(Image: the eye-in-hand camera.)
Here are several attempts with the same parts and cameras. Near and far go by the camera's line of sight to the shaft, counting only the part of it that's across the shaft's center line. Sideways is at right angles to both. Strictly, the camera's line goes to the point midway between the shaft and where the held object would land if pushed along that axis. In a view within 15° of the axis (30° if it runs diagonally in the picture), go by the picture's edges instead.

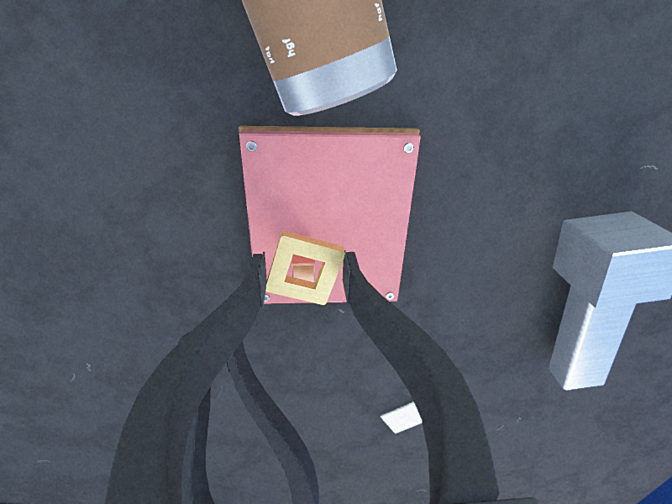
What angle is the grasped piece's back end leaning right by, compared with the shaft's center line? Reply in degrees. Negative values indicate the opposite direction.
1.2
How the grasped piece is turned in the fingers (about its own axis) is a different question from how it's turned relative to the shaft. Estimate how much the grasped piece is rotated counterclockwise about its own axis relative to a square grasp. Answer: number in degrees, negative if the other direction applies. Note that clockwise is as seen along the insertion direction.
-17.8
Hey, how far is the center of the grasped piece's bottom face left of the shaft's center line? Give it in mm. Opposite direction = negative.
-0.3
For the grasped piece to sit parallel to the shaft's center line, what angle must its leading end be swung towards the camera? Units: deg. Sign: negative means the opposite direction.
3.7
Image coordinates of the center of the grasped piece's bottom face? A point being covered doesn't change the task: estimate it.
(304, 265)
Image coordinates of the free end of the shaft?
(303, 274)
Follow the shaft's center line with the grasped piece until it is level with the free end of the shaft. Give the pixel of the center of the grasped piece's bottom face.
(304, 258)

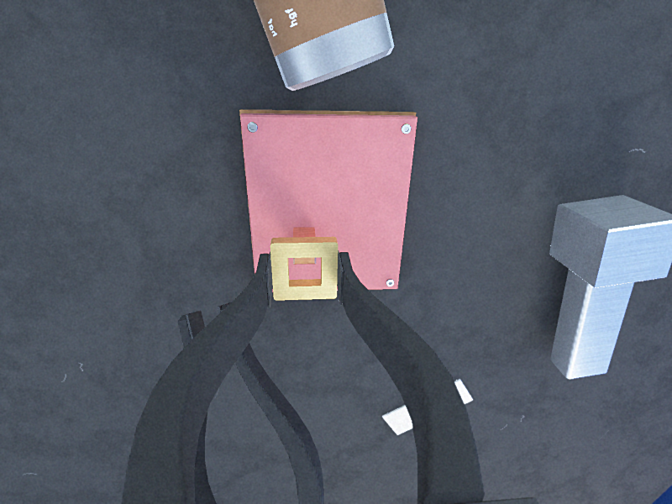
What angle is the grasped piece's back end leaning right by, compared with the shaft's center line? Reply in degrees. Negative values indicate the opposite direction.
0.0
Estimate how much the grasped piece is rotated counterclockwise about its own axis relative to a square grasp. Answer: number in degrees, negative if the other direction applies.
0.0
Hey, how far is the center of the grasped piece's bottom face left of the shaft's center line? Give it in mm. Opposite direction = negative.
0.0
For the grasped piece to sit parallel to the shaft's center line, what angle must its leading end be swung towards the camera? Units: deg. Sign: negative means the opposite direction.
0.0
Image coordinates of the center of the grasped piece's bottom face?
(304, 265)
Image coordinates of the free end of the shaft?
(304, 254)
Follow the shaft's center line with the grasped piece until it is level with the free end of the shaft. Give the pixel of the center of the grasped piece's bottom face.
(304, 254)

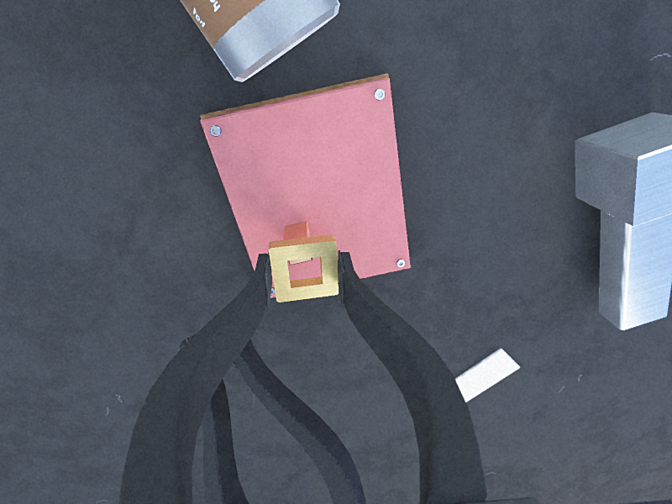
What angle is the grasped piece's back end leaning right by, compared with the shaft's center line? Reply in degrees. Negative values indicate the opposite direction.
4.1
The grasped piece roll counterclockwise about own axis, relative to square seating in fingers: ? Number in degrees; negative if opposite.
3.9
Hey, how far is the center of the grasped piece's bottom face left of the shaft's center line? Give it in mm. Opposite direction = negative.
-2.8
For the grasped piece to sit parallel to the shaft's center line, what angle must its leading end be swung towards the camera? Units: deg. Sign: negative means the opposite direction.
-1.8
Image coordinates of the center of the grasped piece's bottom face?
(304, 265)
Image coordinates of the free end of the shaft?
(298, 253)
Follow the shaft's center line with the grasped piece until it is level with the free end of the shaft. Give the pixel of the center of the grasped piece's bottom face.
(304, 263)

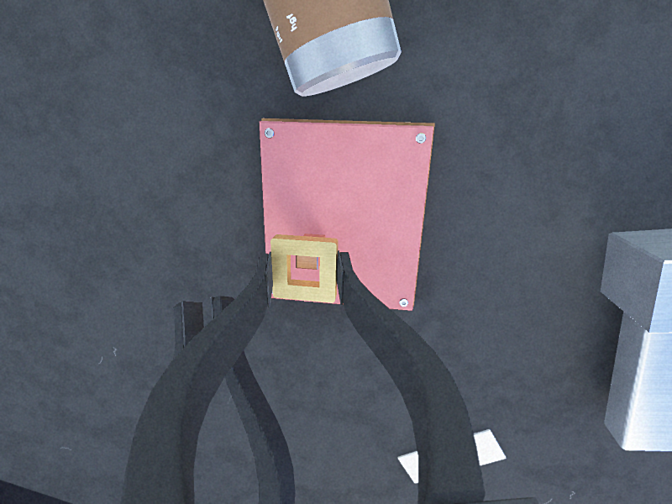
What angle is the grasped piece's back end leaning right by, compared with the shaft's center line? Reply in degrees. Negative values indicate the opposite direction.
0.0
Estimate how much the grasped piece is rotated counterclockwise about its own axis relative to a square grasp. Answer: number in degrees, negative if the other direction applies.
-0.7
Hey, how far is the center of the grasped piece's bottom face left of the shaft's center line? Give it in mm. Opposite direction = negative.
-1.5
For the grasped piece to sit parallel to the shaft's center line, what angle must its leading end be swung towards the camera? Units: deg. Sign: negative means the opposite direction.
0.0
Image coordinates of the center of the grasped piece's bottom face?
(306, 265)
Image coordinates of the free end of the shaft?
(306, 258)
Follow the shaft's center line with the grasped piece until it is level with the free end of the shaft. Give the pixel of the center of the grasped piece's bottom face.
(310, 259)

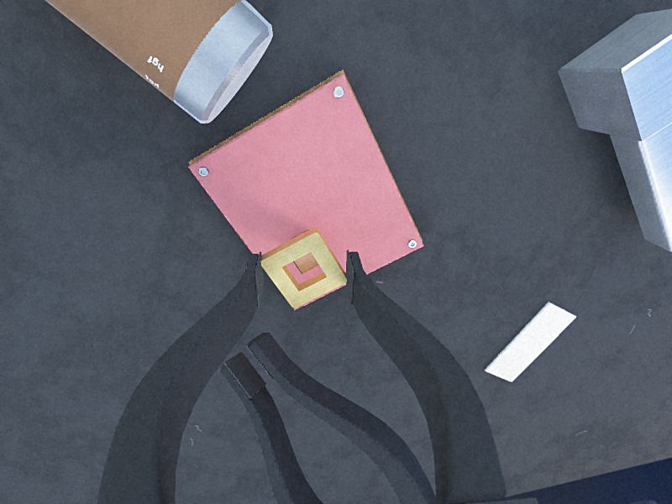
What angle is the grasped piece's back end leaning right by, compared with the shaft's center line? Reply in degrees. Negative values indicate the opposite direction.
-0.2
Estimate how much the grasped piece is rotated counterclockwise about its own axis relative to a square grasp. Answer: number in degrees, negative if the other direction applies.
29.3
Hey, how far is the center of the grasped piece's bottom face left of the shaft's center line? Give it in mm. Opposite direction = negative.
0.6
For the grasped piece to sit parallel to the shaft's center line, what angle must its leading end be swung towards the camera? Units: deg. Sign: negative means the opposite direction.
0.1
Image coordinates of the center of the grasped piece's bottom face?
(304, 265)
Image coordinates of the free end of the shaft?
(305, 261)
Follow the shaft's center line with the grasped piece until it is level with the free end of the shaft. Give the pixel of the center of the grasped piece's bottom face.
(304, 258)

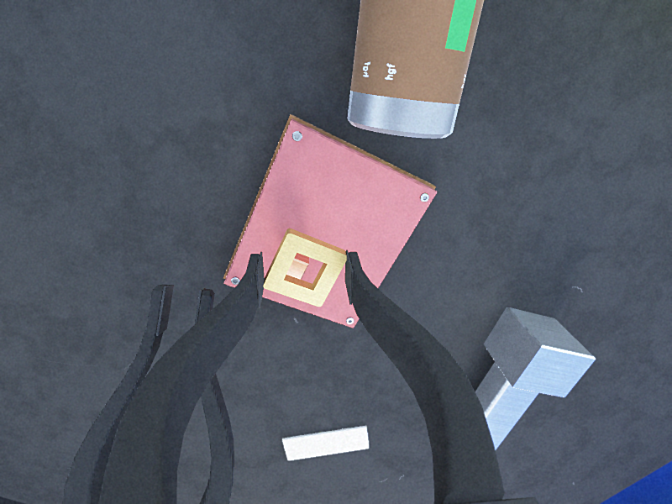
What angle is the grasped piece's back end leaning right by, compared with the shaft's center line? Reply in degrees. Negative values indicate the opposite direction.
2.5
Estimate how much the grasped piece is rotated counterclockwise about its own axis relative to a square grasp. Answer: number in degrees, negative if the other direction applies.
-25.3
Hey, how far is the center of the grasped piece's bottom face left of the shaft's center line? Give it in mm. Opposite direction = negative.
-5.1
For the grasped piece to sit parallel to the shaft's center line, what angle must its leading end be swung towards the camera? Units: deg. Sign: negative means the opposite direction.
1.3
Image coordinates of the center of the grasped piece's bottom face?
(304, 265)
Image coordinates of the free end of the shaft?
(294, 269)
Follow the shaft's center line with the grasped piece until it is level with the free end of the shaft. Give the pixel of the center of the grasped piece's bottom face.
(304, 255)

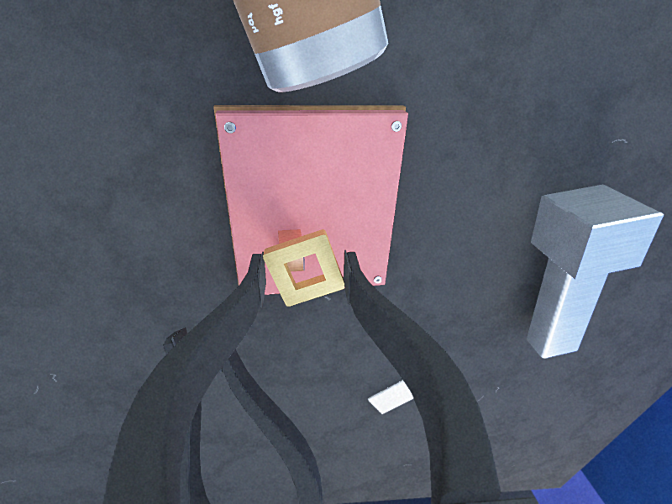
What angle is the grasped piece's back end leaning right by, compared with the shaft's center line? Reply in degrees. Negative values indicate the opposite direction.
-4.6
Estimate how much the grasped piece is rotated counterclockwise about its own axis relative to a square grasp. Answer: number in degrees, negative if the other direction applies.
19.3
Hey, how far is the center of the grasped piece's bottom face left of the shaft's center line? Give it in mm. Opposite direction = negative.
-5.6
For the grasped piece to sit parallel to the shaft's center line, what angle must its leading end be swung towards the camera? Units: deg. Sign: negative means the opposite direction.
6.6
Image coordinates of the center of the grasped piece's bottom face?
(305, 265)
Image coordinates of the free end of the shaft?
(292, 262)
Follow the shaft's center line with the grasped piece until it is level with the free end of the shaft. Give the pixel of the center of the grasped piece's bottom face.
(304, 262)
